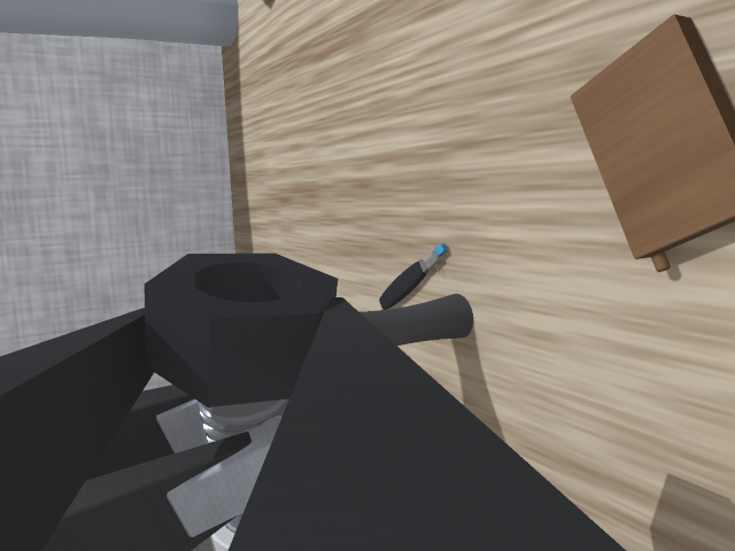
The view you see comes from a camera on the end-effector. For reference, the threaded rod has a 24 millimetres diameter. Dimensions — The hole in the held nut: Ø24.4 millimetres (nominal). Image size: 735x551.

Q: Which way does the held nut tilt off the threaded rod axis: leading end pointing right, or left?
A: left
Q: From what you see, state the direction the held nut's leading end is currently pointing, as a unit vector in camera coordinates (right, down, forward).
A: [-0.12, 0.93, 0.34]
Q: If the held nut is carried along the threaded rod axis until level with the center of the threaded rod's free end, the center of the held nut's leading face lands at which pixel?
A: (249, 396)
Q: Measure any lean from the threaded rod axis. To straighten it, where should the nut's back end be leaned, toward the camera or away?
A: It should be leaned toward the camera.
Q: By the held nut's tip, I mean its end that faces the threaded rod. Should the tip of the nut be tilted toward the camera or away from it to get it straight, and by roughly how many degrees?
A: Away from the camera, 2°
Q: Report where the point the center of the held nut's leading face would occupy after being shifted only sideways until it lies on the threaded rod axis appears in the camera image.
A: (237, 353)
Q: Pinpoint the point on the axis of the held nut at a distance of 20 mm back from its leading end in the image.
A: (247, 282)
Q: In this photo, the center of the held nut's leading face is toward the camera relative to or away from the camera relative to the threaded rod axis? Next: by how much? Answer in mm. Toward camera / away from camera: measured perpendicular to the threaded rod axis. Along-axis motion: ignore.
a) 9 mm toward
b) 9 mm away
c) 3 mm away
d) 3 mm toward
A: d
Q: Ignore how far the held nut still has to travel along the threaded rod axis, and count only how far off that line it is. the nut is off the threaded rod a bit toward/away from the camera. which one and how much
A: toward, 3 mm
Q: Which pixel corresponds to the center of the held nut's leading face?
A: (242, 359)
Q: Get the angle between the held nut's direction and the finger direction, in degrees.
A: 85 degrees
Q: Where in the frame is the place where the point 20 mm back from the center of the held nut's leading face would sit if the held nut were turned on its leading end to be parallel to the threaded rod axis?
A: (230, 284)
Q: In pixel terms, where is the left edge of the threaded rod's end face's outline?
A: (200, 399)
